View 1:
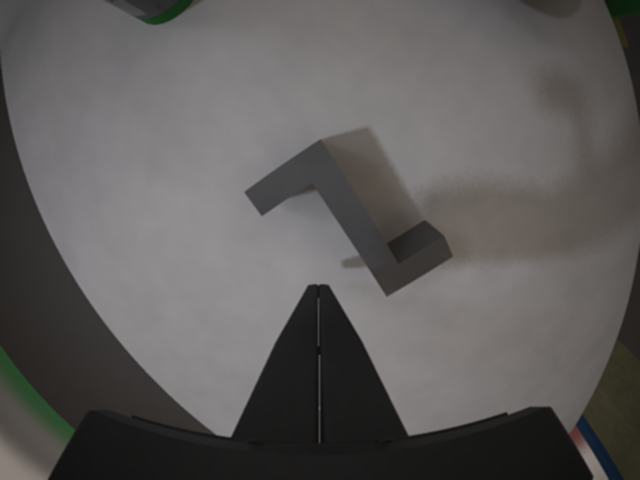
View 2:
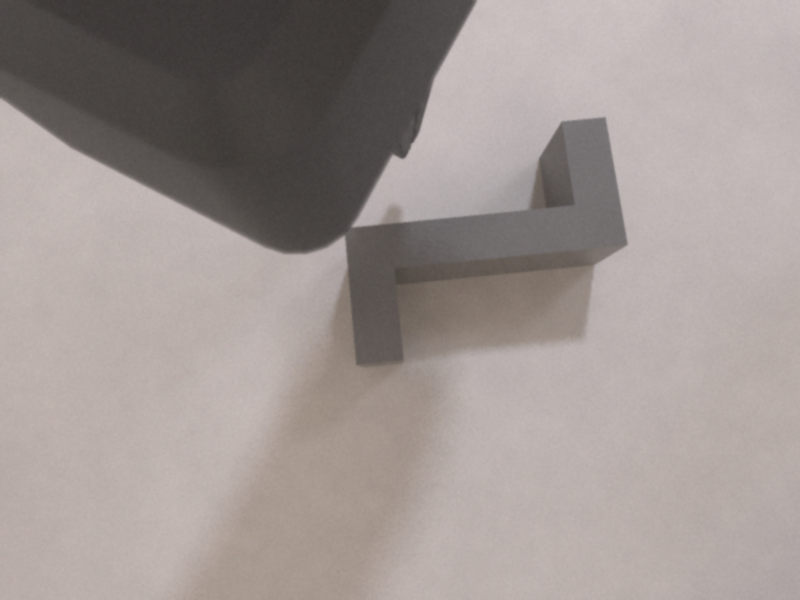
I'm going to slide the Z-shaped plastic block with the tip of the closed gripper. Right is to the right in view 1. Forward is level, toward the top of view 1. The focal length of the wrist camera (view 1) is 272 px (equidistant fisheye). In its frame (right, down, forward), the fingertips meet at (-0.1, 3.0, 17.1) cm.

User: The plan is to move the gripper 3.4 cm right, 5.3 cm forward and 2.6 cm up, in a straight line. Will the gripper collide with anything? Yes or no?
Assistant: No
